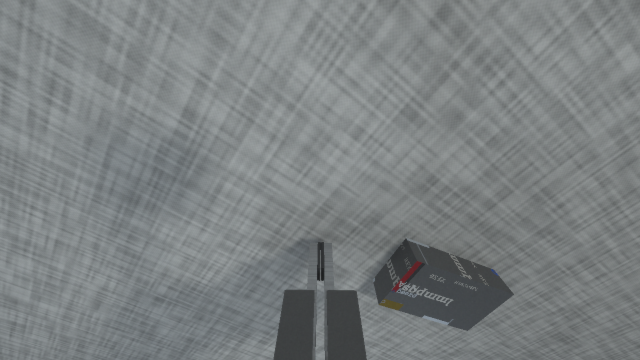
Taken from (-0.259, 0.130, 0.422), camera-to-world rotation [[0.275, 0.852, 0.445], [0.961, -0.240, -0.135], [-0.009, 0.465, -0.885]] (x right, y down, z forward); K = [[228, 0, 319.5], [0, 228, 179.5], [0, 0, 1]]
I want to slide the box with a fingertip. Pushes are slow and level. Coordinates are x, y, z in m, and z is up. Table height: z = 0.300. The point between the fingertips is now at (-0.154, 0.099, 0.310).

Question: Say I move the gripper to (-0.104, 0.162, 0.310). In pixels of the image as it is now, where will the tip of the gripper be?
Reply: (424, 281)

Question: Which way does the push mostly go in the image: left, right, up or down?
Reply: right

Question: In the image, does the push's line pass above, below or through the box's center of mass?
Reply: Through it

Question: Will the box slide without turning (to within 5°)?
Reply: Yes.

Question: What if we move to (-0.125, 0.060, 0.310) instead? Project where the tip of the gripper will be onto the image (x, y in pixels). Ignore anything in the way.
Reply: (280, 287)

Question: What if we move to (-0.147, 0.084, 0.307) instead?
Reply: (301, 256)

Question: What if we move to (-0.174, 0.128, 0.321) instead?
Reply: (360, 226)

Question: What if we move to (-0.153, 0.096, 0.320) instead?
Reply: (316, 263)

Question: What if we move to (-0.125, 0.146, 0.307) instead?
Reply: (396, 261)

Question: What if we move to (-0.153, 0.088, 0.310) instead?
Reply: (304, 252)
